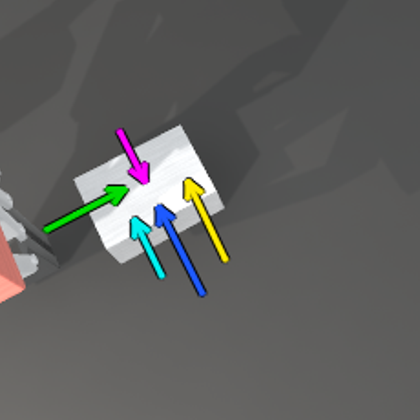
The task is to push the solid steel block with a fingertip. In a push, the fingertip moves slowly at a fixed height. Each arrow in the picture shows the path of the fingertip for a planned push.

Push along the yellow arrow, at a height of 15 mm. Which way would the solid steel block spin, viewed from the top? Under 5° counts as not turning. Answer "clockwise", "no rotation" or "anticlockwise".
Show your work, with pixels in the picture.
The push goes from (225, 259) to (188, 181).
In the picture, it goes mostly up.
The center of mass is at (151, 194).
The push's line passes right of the center of mass.
Pushing up, right of the center of mass, turns it counterclockwise.
Answer: anticlockwise
